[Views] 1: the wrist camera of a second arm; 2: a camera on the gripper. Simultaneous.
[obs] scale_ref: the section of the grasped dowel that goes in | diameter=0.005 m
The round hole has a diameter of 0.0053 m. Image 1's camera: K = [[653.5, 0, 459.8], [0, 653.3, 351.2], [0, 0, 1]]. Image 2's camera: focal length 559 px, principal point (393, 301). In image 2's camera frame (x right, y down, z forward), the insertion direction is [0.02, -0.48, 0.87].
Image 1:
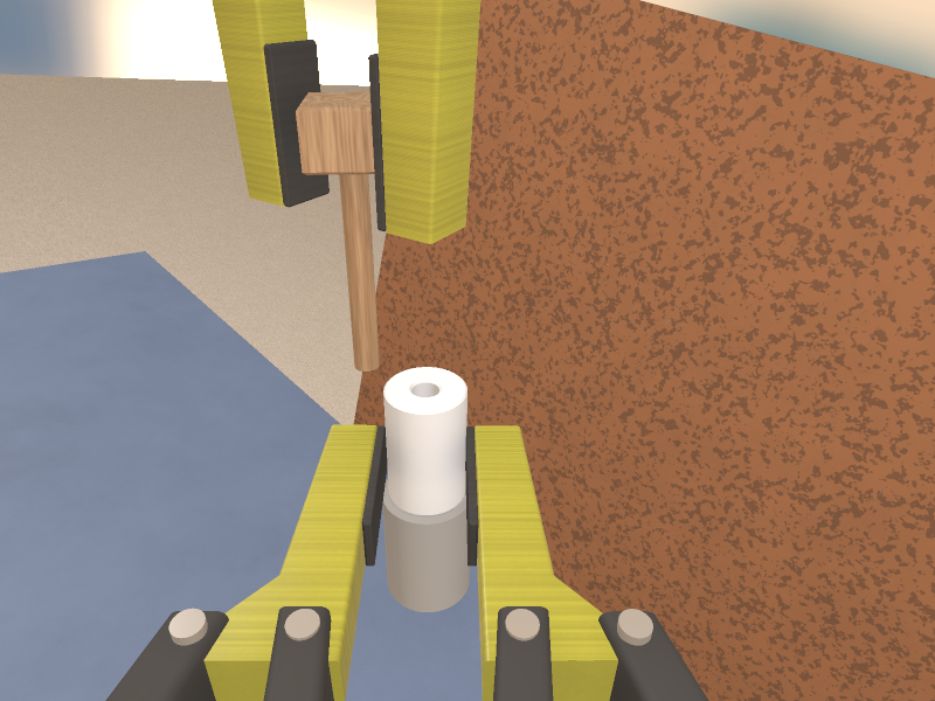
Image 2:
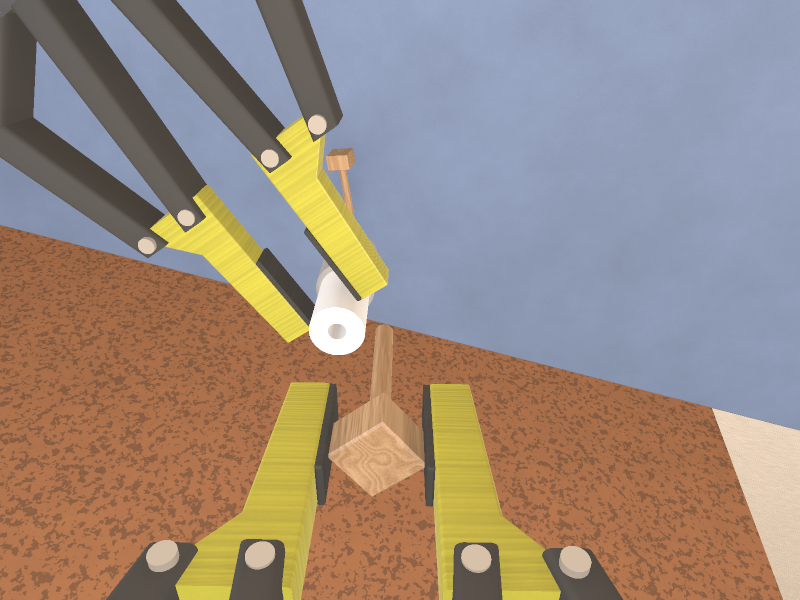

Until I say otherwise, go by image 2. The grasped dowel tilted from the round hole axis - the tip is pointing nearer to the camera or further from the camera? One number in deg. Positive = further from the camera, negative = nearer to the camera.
0
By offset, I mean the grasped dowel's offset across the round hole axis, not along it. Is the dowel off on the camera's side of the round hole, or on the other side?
the camera's side
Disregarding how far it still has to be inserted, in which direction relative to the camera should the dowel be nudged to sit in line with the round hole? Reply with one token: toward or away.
away
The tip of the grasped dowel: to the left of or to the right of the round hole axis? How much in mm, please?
Right, 13 mm
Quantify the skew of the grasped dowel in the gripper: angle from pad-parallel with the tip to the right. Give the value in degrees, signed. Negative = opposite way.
0
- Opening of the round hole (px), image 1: (425, 388)
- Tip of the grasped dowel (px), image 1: (367, 366)
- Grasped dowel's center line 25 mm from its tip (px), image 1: (358, 249)
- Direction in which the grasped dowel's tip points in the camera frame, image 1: [-0.01, 0.86, 0.51]
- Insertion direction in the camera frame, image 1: [-0.01, 0.86, 0.51]
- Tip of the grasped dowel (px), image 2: (384, 331)
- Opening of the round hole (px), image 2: (336, 332)
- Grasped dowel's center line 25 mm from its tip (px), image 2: (381, 385)
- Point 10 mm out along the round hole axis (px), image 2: (332, 352)
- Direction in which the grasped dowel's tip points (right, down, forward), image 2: [0.02, -0.48, 0.87]
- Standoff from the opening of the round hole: 1 mm
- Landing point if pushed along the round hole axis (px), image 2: (384, 330)
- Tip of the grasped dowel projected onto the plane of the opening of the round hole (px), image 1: (367, 369)
